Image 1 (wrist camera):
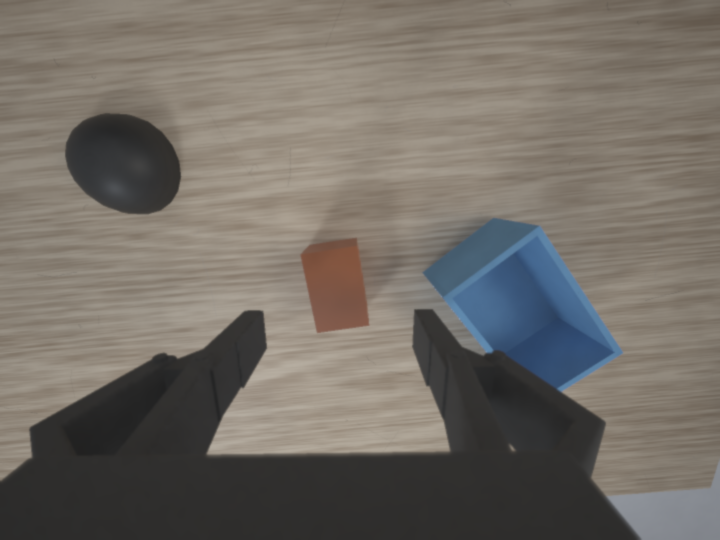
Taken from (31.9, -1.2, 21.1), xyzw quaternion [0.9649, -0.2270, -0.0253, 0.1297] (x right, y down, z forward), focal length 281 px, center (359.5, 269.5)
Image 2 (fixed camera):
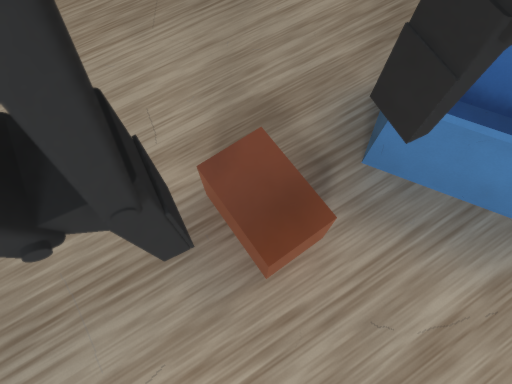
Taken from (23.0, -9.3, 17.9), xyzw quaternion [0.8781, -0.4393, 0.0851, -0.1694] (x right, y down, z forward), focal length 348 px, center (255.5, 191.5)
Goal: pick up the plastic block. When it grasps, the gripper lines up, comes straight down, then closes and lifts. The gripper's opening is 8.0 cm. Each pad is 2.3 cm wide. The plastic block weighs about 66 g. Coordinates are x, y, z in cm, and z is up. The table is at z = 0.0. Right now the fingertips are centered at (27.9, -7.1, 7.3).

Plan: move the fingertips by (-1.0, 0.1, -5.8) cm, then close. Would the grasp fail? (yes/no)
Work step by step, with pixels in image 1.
Open fingertips: (277, 297) and (384, 297)
Their height above the table: 1.5 cm
Way in: clear.
The fingers overlap it by 2.1 cm from their tips.
Width at the pads: 3.6 cm
Once gripped, the pads press on it head-on.
Weight: about 66 g
Center of mass: (337, 283), 1.2 cm horizontally from the middle of where it's gripped
The pads can hold that.
Answer: no

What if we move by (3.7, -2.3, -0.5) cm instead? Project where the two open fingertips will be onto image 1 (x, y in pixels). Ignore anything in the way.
(345, 331) and (486, 330)

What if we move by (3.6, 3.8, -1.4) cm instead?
(293, 233) and (439, 232)

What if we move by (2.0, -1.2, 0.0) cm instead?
(308, 332) and (455, 331)

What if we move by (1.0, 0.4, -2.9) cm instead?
(290, 296) and (416, 295)
